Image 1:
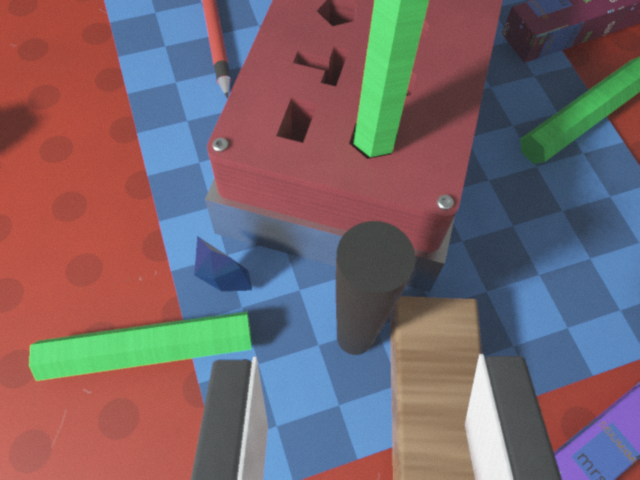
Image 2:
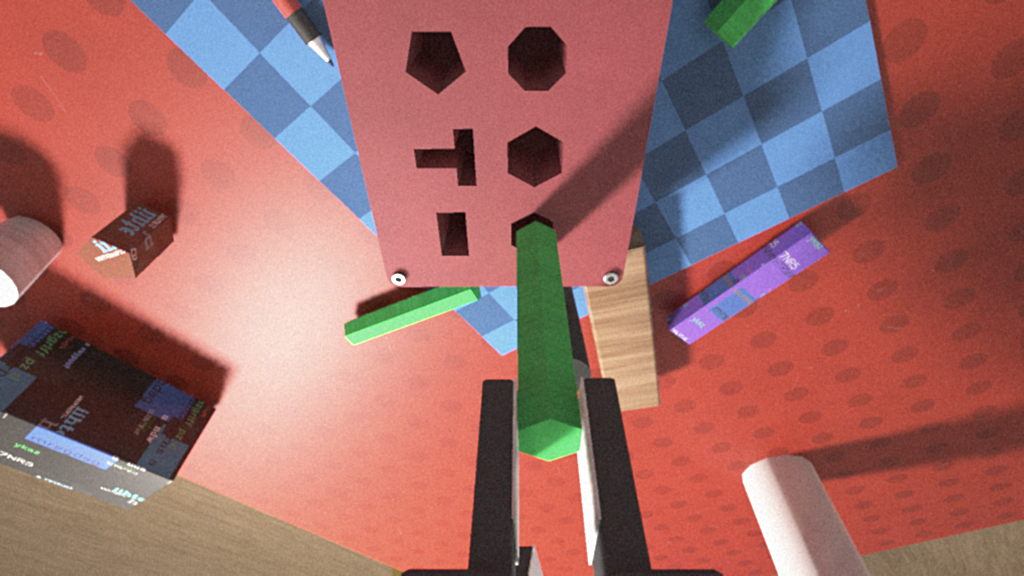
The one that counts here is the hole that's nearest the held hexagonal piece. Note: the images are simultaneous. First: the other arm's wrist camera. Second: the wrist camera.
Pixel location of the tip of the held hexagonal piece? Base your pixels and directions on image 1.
[375, 139]

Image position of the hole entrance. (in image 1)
[373, 138]

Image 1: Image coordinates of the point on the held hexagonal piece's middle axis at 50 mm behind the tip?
[393, 47]

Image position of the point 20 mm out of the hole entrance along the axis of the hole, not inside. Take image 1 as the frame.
[378, 107]

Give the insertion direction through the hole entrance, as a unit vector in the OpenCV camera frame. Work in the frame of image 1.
[-0.03, 0.45, 0.89]

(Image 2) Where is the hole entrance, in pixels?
[533, 234]

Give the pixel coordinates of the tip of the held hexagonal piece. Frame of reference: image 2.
[535, 240]

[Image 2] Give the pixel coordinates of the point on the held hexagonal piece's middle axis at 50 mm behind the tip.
[541, 325]

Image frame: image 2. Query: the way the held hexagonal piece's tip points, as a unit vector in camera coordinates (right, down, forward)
[0.00, -0.62, 0.78]

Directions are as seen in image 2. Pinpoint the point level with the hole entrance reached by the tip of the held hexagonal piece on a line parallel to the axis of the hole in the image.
[535, 237]

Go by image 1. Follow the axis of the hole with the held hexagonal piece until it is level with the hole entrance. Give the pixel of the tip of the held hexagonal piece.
[374, 142]

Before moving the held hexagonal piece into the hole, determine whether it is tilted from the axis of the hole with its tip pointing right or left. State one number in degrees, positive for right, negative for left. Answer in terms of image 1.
0

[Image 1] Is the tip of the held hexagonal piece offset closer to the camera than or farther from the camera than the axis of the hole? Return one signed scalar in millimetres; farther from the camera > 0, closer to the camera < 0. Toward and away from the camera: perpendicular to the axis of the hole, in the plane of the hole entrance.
-2

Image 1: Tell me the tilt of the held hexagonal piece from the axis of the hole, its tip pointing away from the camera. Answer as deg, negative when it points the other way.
-1

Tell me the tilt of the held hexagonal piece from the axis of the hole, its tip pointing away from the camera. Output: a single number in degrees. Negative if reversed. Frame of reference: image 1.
-1

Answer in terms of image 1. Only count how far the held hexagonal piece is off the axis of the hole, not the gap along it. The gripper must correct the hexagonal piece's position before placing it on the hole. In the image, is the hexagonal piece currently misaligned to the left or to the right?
To the right

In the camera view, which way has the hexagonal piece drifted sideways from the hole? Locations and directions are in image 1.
To the right

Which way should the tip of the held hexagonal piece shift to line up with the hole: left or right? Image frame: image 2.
left
